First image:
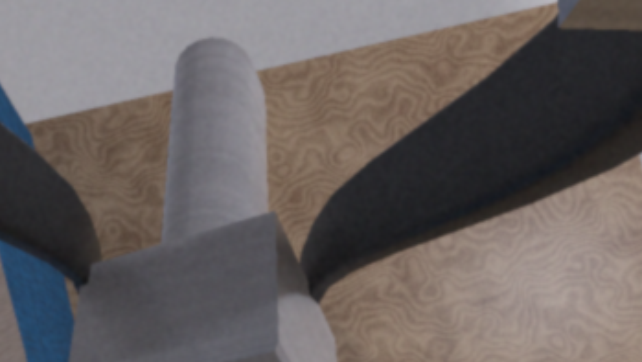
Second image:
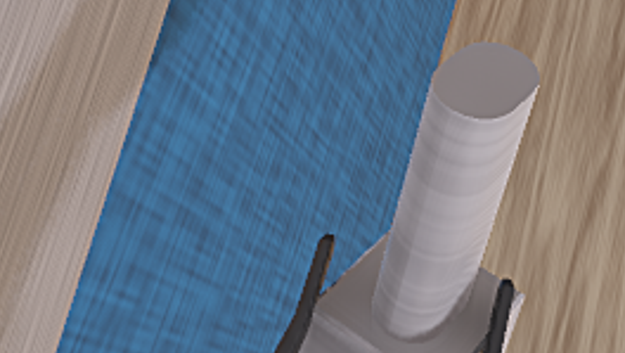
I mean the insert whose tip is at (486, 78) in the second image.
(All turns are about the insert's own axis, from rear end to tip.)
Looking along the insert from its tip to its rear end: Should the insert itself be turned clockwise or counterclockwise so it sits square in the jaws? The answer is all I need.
Counterclockwise
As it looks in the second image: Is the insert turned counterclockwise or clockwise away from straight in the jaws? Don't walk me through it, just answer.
Clockwise
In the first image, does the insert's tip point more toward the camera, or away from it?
Away
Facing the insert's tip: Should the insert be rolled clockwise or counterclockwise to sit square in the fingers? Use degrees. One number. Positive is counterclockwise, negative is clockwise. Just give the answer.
24
